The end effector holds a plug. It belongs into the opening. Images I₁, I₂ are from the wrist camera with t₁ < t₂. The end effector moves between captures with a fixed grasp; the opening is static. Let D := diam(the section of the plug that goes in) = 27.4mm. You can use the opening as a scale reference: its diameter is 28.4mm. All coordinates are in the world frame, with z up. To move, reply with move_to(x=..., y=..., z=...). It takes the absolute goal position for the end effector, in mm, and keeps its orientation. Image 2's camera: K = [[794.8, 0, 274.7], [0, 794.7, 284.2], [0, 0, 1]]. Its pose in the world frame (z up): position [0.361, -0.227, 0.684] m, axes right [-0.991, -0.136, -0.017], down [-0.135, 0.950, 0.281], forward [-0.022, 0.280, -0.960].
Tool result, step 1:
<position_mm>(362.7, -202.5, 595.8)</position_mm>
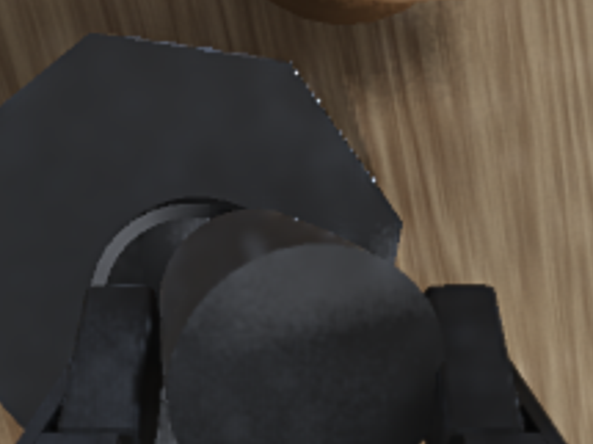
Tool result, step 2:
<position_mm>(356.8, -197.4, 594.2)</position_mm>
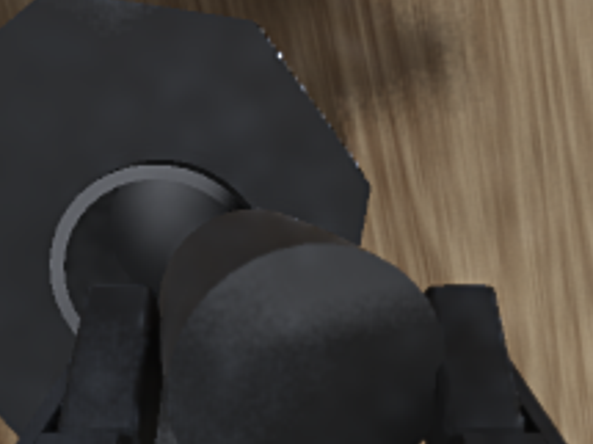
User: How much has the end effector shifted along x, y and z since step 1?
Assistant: (-5.9, 5.1, -1.6)
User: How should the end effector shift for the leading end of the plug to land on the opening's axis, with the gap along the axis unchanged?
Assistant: move_to(x=370.8, y=-196.1, z=594.2)
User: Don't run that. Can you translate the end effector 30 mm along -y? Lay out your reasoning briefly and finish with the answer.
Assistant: Now at (356.8, -197.4, 594.2)
Move by (0.0, -30.0, 0.0)
x: 356.8 + 0.0 = 356.8
y: -197.4 - 30.0 = -227.4
z: 594.2 + 0.0 = 594.2
Answer: move_to(x=356.8, y=-227.4, z=594.2)
